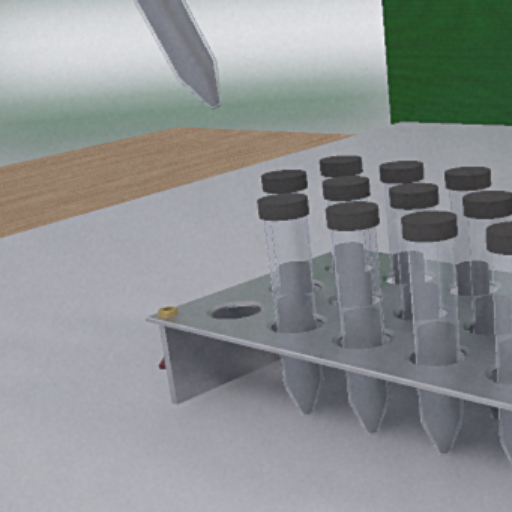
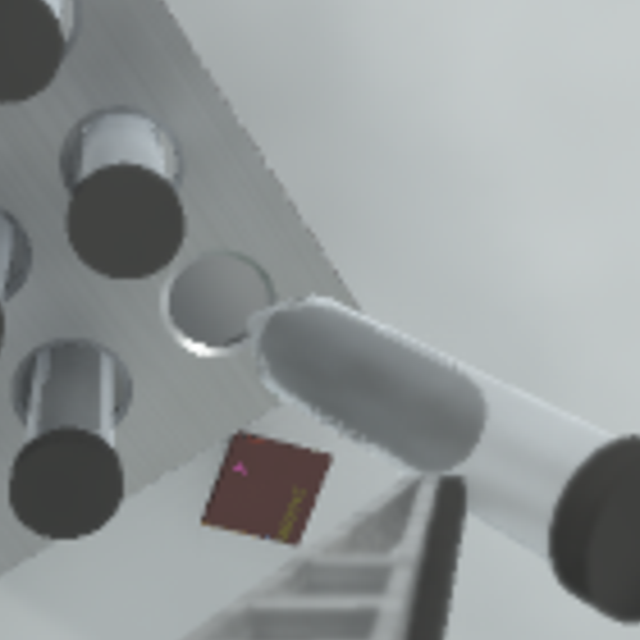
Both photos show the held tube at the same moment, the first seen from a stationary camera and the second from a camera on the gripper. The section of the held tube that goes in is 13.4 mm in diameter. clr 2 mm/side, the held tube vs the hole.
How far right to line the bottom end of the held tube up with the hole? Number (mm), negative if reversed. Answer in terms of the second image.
-5.0
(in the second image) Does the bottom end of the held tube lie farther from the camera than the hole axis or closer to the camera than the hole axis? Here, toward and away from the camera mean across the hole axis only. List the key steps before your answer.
The second image: tip at (260, 323), hole at (218, 303)
The first image: tip at (216, 107), hole at (235, 309)
Let g be the gap along the axis, d the offset away from the second image's camera, and s the offset to the right in the second image
s ≈ 5.0 mm
In the second image it looks 3.7 mm out along the axis: 0.31 g + 0.95 d - 0.03 s = 3.7
In the first image it looks 62.3 mm out along the axis: 0.95 g + 0.28 d - 0.11 s = 62.3
Solving: g = 71.9 mm, d = -19.4 mm
Answer: Closer
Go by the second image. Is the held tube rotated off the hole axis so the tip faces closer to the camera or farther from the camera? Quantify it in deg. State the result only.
4° closer
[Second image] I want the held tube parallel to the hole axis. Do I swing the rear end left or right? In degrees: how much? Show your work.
Tip at (260, 323)
50 mm back along its center line: (489, 448)
If it were straight, that would be at (313, 486)
The difference has a component of 183.2 px right
At about 10.17 px/mm, that's 183.2 / 10.17 = 18.0 mm
Its rear end leans asin(18.0 / 50) = 21° that way, so its tip points left
Answer: 21° left
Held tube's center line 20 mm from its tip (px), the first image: (183, 46)
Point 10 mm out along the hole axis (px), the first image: (232, 282)
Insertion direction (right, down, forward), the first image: [0.05, 0.93, 0.36]
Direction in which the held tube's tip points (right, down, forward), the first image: [0.37, 0.80, 0.48]
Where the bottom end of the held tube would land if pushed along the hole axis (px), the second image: (219, 196)
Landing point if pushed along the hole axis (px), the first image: (246, 326)
